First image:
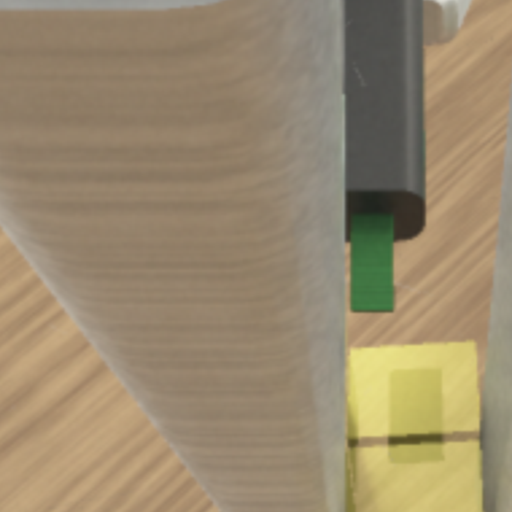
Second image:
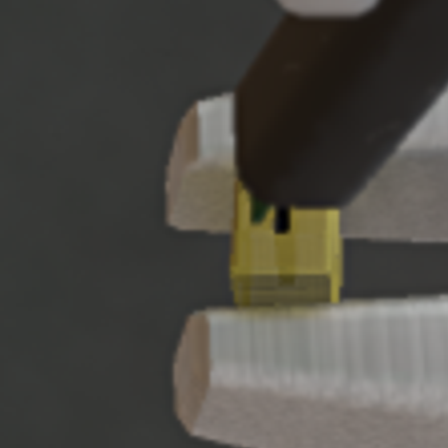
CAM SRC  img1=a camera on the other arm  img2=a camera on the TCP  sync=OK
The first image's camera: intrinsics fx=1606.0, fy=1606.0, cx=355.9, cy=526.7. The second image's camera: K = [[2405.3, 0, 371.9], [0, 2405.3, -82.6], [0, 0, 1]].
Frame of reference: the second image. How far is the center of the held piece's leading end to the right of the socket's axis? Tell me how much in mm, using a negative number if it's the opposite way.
-2.1
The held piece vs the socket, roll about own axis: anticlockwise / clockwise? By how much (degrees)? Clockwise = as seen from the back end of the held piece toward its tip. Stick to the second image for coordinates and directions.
anticlockwise, 5°
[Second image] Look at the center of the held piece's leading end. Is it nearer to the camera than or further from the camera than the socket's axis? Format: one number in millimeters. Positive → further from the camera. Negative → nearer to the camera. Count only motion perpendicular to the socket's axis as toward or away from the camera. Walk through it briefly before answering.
The second image: tip at x=253, y=199, socket at x=282, y=205
The first image: tip at x=372, y=311, socket at x=415, y=373
Let g be the gap along the axis, d the offset away from the second image's camera, and s the offset to the right in the second image
s ≈ -2.1 mm
In the second image it looks 0.7 mm out along the axis: 0.41 g + 0.91 d + 0.01 s = 0.7
In the first image it looks 6.0 mm out along the axis: 0.68 g - 0.06 d + 0.73 s = 6.0
Solving: g = 10.7 mm, d = -4.0 mm
=> -4.0
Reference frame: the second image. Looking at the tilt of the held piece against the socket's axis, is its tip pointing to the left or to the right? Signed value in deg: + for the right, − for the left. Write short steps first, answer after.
Tip at x=253, y=199
30 mm back along its center line: x=391, y=13
If it were straight, that would be at x=226, y=5
The difference has a component of 163.1 px to the right
At about 15.77 px/mm, that's 163.1 / 15.77 = 10.3 mm
Its back end leans asin(10.3 / 30) = 20° that way, so its tip points to the left
=> -20
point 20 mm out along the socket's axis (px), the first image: x=414, y=235
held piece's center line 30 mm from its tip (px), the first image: x=371, y=53
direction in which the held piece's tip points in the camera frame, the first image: [0.00, 0.93, -0.36]
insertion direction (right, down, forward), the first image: [-0.02, 0.75, -0.66]
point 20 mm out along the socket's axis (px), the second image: x=269, y=92
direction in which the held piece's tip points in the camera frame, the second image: [-0.33, 0.49, 0.81]
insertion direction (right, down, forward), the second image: [0.01, 0.51, 0.86]
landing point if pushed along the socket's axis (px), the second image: x=261, y=255
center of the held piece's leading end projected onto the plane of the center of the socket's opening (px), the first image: x=370, y=388
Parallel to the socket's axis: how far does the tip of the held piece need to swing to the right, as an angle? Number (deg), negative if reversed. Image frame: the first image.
-1
